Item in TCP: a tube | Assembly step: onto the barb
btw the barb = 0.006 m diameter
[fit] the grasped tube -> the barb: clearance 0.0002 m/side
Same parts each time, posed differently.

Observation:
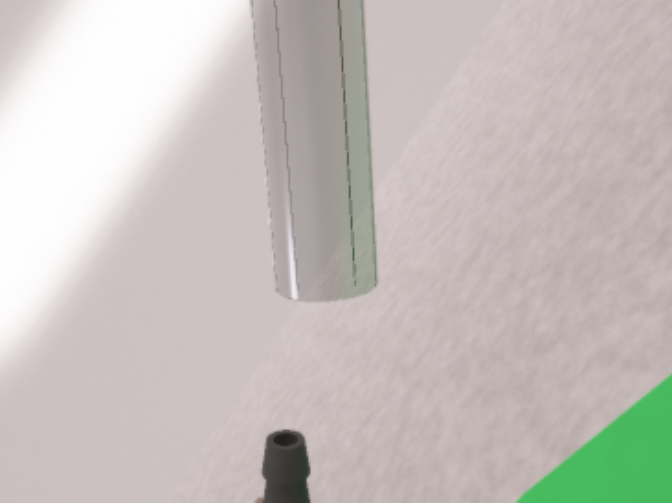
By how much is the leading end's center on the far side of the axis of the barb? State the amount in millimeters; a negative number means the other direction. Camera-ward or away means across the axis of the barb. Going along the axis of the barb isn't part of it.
-3.3
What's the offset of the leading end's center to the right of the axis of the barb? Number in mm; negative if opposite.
4.8
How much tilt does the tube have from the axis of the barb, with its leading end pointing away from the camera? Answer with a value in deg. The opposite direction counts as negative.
-4

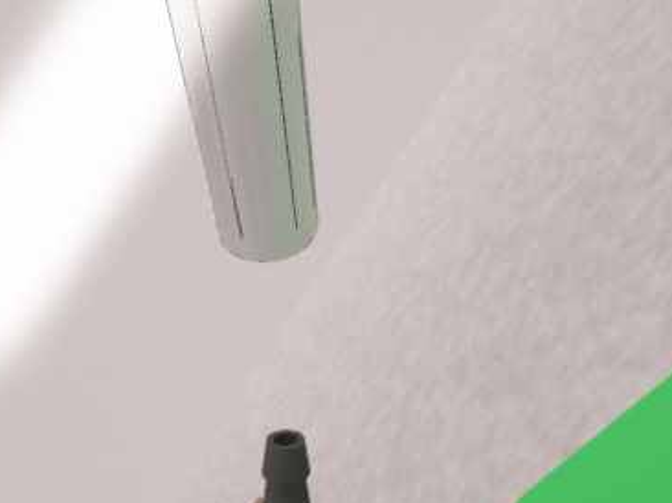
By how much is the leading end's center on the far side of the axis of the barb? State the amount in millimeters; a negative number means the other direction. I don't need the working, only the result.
0.0
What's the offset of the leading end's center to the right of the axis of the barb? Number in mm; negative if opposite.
-1.5
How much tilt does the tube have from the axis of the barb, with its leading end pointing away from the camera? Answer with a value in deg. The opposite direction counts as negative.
29
